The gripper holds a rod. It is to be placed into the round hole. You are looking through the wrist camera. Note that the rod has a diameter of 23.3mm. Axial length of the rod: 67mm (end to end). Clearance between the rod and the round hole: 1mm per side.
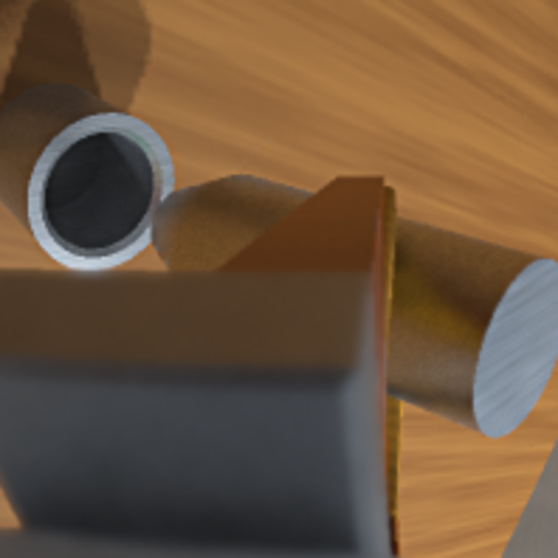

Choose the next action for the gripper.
Swing the rod's rear end 9 degrees left and 3 degrees toward the bottom of the picture, pivoting on its tip. Move the rod 1.3 mm left and 4.2 mm toward the bottom of the picture. Then guide it straight in.
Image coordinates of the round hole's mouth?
(103, 193)
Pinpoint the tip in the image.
(180, 225)
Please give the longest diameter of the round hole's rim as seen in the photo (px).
122
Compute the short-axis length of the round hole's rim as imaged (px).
104
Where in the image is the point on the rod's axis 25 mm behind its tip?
(280, 263)
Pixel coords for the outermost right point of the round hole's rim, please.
(156, 175)
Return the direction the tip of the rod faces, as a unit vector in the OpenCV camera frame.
[-0.81, -0.22, 0.54]
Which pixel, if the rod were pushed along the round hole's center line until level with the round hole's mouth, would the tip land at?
(105, 173)
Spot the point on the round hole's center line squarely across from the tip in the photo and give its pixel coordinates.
(177, 249)
